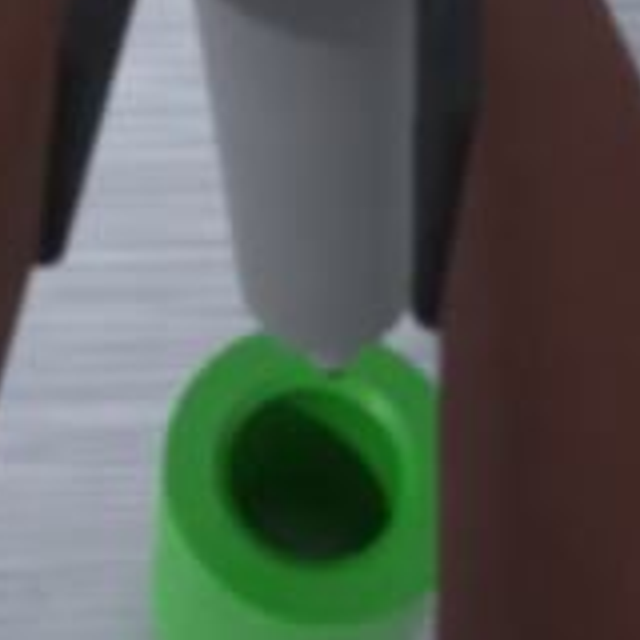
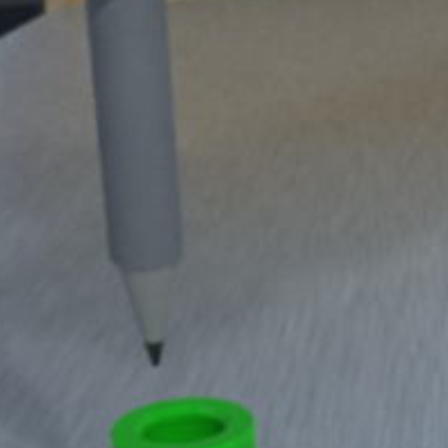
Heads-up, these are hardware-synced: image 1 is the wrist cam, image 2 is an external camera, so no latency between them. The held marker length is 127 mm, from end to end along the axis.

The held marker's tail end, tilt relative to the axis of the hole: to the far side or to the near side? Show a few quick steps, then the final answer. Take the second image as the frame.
If it were straight, the held marker would be seen about 70° from end-on
It's seen about 62° from end-on
Its tail end leans 70 - 62 = 8° to the near side, so its bottom points to the far side
Final answer: Near side
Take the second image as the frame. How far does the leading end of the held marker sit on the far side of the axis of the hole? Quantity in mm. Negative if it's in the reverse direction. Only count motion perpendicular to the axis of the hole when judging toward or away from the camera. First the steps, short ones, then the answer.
The second image: bottom at (155, 365), hole at (182, 424)
The first image: bottom at (334, 371), hole at (316, 468)
Let g be the gap along the axis, d the offset away from the second image's camera, and s the offset to the right in the second image
s ≈ -3.9 mm
In the second image it looks 11.1 mm out along the axis: 0.92 g + 0.38 d = 11.1
In the first image it looks -0.5 mm across the axis (right is positive): 0.86 d + 0.51 s = -0.5
Solving: g = 11.4 mm, d = 1.7 mm
Final answer: 1.7
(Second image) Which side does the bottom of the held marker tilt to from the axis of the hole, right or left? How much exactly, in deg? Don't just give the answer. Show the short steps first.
Bottom at (155, 365)
50 mm back along its center line: (134, 106)
If it were straight, that would be at (131, 98)
The difference has a component of 2.9 px right
At about 5.81 px/mm, that's 2.9 / 5.81 = 0.5 mm
Its tail end leans asin(0.5 / 50) = 1° that way, so its bottom points left
Final answer: 1° left
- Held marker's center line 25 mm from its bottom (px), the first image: (325, 254)
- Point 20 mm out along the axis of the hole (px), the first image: (339, 379)
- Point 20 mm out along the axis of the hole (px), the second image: (173, 321)
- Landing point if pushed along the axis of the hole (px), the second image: (161, 422)
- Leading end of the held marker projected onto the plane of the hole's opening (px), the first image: (322, 421)
